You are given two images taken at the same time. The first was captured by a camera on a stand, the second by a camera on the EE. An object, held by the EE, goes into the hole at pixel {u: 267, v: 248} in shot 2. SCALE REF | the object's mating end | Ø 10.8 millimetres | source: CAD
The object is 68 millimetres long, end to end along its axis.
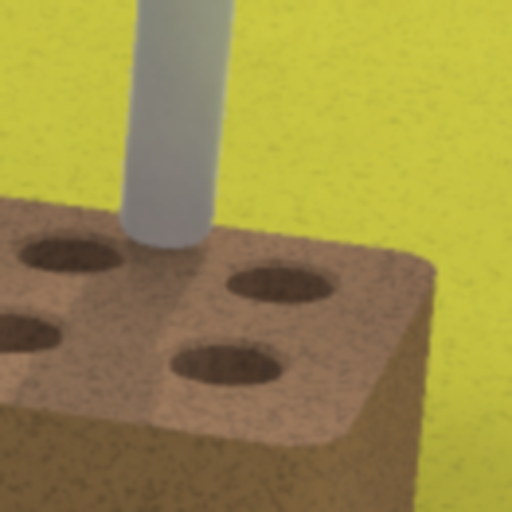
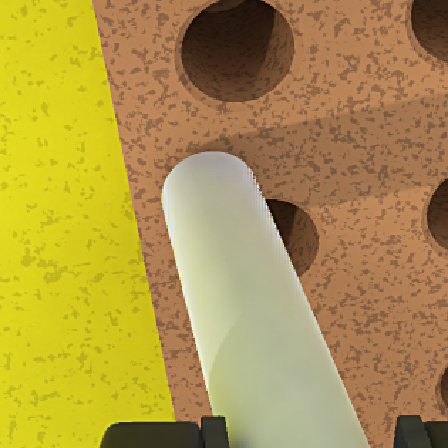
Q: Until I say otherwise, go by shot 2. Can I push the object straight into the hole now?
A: No. Tilt the object's rear end 4 degrees to the left and 3 degrees away from the viewer, pivoting on its tip. Shift the object 0.005 m to the right and 0.010 m away from the viewer. Then slide it straight in.
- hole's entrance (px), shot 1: [70, 251]
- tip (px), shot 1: [165, 229]
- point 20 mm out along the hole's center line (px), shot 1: [77, 84]
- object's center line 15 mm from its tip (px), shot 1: [176, 108]
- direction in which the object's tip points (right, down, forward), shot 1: [-0.05, 0.81, 0.58]
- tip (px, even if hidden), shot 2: [208, 192]
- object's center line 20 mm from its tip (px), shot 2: [237, 278]
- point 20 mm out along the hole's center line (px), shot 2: [291, 348]
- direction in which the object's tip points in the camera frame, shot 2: [-0.05, -0.40, 0.92]
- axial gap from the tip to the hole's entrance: 0.002 m
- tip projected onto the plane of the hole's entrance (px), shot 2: [207, 183]
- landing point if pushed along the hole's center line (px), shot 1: [164, 245]
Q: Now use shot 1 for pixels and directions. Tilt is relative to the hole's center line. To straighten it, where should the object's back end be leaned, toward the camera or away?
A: It should be leaned away from the camera.
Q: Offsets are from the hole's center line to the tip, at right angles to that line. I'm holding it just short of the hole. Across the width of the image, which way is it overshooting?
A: To the right.
